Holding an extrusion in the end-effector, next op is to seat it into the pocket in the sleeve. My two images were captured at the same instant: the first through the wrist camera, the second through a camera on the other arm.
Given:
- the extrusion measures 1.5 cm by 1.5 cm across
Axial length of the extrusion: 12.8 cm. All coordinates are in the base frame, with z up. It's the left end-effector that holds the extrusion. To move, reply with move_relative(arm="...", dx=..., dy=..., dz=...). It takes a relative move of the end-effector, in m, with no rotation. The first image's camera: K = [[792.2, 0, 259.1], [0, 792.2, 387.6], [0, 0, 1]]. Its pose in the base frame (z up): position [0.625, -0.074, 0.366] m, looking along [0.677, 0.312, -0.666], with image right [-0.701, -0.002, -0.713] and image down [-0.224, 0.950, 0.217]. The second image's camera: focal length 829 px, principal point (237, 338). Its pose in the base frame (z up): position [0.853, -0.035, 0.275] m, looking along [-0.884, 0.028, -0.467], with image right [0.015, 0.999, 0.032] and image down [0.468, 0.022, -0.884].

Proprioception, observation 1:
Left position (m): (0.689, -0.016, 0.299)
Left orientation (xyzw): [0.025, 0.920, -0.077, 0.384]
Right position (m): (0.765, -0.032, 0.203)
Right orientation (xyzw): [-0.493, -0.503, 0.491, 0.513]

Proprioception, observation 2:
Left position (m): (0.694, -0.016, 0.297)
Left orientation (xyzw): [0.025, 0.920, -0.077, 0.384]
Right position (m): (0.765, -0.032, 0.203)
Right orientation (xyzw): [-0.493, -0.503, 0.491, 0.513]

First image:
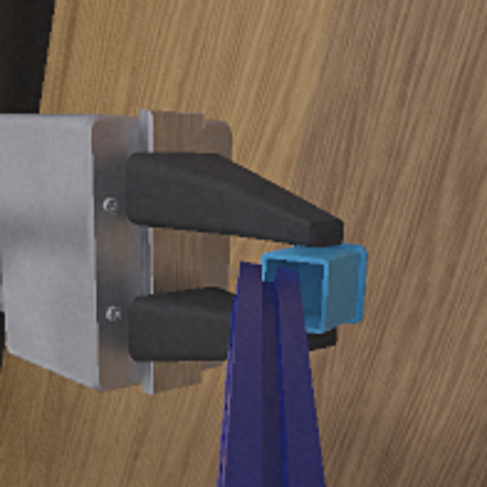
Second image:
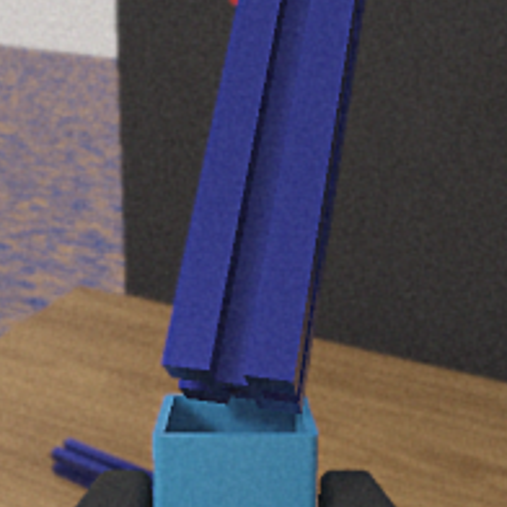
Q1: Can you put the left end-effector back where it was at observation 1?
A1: move_relative(arm="left", dx=-0.005, dy=0.000, dz=0.002)
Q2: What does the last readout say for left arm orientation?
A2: [0.025, 0.920, -0.077, 0.384]
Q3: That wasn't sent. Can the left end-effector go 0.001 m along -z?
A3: move_relative(arm="left", dx=0.000, dy=0.000, dz=-0.001)
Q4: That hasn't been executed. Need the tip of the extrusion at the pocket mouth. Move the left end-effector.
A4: move_relative(arm="left", dx=-0.004, dy=0.000, dz=-0.006)
